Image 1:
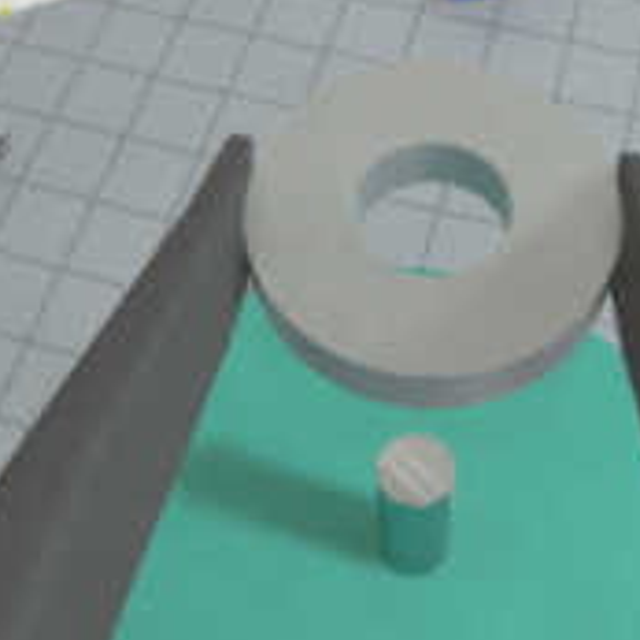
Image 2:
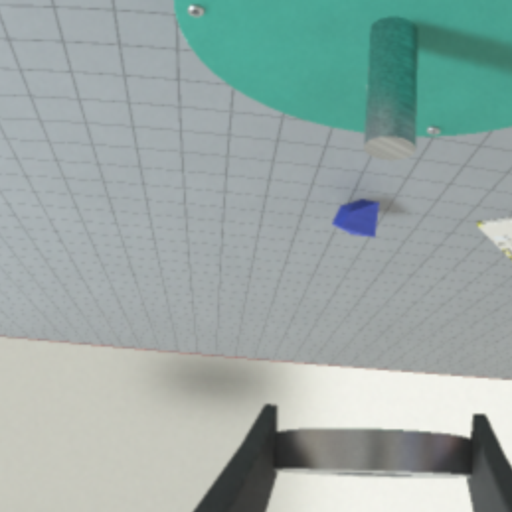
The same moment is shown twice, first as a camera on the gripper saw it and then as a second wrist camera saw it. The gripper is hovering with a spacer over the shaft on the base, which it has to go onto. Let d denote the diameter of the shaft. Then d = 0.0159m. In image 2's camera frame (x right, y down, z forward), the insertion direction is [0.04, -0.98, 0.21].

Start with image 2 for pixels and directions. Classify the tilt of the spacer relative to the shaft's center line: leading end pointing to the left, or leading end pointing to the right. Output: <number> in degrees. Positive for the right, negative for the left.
-1
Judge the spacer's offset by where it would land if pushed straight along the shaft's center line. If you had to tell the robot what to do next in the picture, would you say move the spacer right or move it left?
I'd say move it right.
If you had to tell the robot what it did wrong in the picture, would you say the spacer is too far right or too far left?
I'd say it's too far left.
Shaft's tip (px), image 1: (416, 469)
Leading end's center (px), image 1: (431, 245)
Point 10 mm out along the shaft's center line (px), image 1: (417, 449)
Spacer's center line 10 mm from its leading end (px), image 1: (432, 207)
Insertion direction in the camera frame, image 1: [-0.02, 0.67, 0.74]
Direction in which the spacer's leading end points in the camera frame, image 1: [-0.01, 0.67, 0.74]
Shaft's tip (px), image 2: (389, 148)
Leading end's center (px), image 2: (373, 437)
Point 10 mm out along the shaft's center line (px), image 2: (388, 178)
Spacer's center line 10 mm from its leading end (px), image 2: (372, 474)
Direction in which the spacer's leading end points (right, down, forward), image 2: [0.03, -0.98, 0.21]
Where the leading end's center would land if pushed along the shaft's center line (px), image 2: (386, 145)
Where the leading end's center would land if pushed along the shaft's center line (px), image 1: (421, 478)
